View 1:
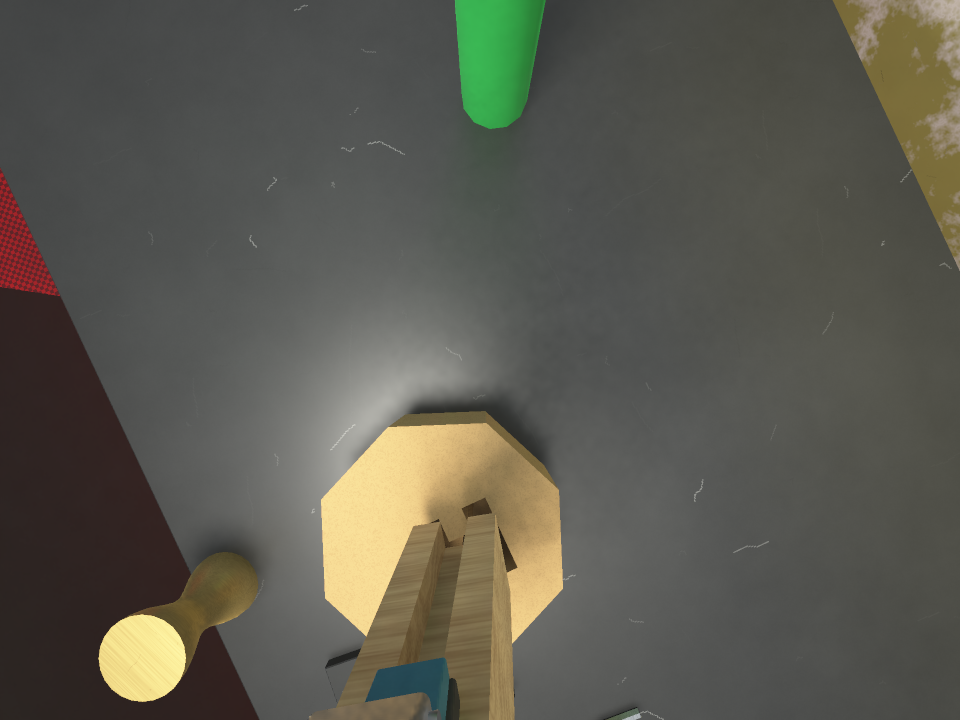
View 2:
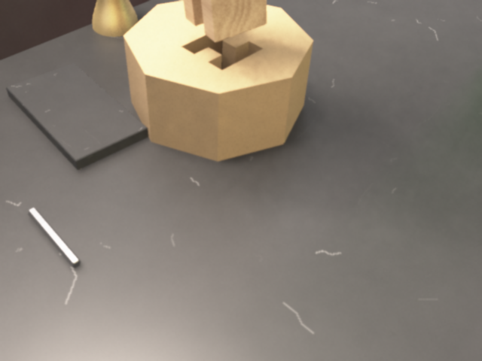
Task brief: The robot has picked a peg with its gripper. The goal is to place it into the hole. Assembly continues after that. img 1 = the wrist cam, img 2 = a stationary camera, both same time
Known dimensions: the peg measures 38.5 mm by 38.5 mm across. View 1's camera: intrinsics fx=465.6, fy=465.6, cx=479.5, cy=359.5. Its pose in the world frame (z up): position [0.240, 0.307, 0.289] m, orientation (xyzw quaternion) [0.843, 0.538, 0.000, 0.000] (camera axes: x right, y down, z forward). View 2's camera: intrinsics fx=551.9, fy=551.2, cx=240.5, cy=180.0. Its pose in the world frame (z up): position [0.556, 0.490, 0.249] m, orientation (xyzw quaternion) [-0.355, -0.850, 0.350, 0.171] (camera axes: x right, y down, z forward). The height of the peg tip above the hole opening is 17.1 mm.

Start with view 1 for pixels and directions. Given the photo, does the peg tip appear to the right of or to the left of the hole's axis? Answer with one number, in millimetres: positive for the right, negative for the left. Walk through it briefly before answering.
Tip at (462, 557), hole at (466, 548)
Gap along the axis ≈ 17.1 mm
Pushed straight in, it lands at (463, 543)
Its miss has a component of 3.3 px to the left
Scale that way ≈ 1.99 px/mm
Offset = 3.3 / 1.99 = 1.7 mm
So: -1.7

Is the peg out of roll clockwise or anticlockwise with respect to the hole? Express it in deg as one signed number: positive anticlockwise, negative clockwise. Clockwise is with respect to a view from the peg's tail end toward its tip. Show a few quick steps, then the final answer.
Across its tip, its midline runs from (424, 563) to (500, 551)
Matched to the hole, that would run from (427, 572) to (497, 542)
So it's rolled about 14° clockwise
So: -14

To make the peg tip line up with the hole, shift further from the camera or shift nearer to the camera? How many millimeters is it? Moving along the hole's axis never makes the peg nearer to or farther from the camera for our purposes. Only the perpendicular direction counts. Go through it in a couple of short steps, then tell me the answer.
View 1: tip at (462, 557), hole at (466, 548)
View 2: tip at (225, 22), hole at (222, 47)
Let g be the gap along the axis, d the offset away from view 1's camera, and s the offset to the right in view 1
s ≈ -1.6 mm
In view 1 it looks 4.0 mm out along the axis: 0.38 g + 0.93 d + 0.01 s = 4.0
In view 2 it looks 15.9 mm out along the axis: 0.86 g - 0.14 d - 0.49 s = 15.9
Solving: g = 17.1 mm, d = -2.7 mm
So: 2.7 mm further

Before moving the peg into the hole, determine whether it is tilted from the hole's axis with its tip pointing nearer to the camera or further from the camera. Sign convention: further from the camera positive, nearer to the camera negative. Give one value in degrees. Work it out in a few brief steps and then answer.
Tip at (462, 557)
50 mm back along its center line: (450, 628)
If it were straight, that would be at (456, 616)
The difference has a component of 12.4 px further from the camera
At about 2.79 px/mm, that's 12.4 / 2.79 = 4.4 mm
Its tail end leans asin(4.4 / 50) = 5° that way, so its tip points nearer to the camera
So: -5

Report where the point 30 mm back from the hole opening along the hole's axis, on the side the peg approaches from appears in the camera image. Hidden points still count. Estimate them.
(464, 576)

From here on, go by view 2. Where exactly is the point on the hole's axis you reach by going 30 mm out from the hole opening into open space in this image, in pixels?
(223, 5)

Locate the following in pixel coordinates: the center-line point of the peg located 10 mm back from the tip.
(224, 8)

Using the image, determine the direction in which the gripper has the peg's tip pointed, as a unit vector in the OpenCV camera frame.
[0.05, 0.72, 0.69]

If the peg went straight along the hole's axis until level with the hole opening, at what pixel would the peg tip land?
(225, 45)

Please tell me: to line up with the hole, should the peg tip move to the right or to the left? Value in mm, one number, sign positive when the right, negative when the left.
-2.1

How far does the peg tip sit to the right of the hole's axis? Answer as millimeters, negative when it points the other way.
2.1

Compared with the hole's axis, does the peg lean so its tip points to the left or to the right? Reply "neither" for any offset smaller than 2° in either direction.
right
